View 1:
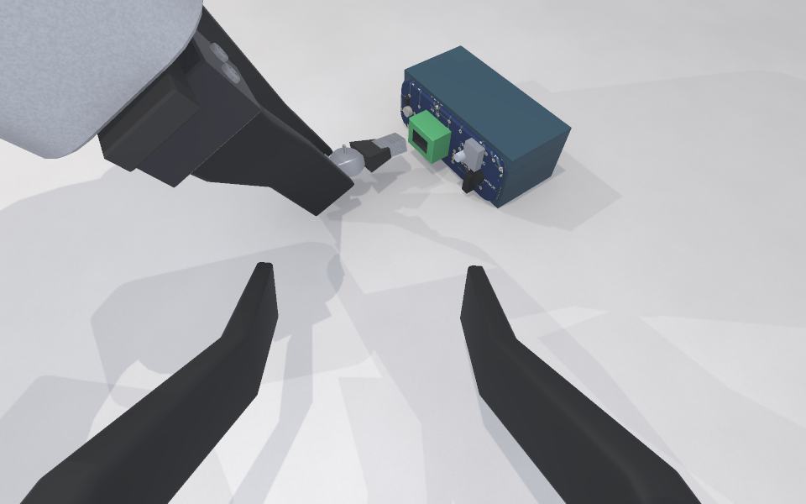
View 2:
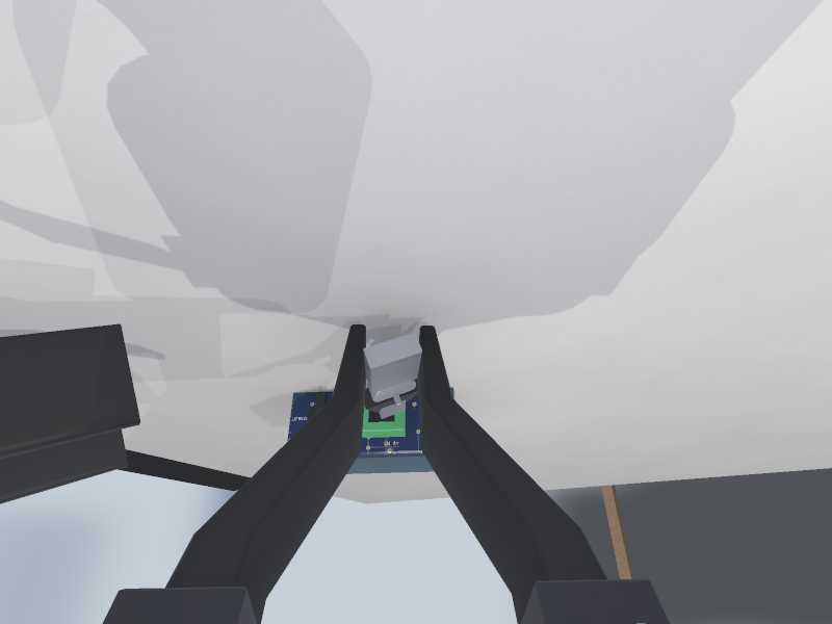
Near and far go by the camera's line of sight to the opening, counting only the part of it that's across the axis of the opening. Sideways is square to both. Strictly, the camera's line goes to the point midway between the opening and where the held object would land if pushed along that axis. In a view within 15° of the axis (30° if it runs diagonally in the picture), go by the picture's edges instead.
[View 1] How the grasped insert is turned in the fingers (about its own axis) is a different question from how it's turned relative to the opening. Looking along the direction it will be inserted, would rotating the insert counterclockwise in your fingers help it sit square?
No
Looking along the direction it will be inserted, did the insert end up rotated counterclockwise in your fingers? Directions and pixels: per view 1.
Yes
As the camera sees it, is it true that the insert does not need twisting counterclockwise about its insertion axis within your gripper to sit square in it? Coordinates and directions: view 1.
Yes
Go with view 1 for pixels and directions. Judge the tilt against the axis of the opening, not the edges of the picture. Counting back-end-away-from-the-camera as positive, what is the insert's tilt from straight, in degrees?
4 degrees
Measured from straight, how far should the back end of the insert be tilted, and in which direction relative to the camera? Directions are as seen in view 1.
4°, toward the camera
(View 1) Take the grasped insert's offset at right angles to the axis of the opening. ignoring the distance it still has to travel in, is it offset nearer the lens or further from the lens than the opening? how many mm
further from the lens, 2.2 mm
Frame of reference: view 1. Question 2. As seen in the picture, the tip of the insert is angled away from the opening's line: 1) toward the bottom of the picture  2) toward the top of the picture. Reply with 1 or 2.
1
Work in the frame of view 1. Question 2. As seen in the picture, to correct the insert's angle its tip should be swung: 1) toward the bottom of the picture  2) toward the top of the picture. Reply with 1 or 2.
2
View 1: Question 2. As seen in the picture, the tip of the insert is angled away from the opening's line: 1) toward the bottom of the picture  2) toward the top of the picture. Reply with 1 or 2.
1
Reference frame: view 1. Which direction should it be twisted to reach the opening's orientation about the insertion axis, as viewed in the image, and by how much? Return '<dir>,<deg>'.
clockwise,20
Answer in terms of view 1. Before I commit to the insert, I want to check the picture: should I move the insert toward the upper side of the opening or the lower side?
Move it toward the lower side in the picture.
